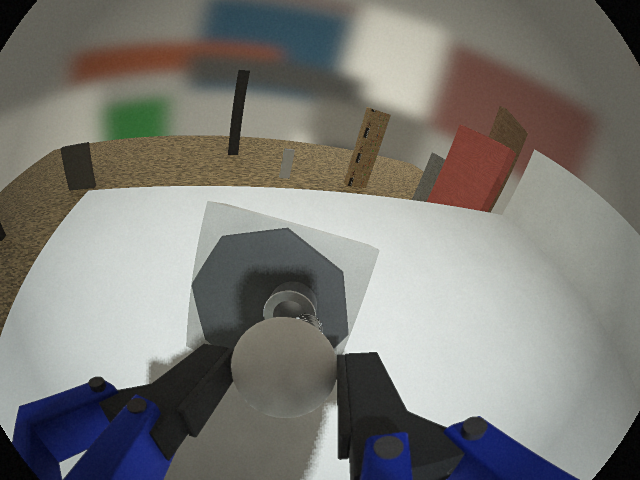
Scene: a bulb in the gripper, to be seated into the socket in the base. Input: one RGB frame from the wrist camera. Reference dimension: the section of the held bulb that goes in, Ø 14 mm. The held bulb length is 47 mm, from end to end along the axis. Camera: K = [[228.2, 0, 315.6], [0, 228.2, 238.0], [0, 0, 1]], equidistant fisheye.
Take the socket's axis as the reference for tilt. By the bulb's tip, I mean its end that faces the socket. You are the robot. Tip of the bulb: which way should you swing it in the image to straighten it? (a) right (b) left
b
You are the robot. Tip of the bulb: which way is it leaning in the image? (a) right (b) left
a
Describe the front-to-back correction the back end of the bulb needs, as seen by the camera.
Leaning away from the camera
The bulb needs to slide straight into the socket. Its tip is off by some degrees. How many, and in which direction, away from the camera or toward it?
3 degrees, away from the camera.
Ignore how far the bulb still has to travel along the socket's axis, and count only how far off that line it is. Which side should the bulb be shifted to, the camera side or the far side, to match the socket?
The camera side, 1.6 mm.
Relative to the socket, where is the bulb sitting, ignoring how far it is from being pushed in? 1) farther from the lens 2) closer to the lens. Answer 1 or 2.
1
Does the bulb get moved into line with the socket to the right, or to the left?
left
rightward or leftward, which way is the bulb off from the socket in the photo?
rightward
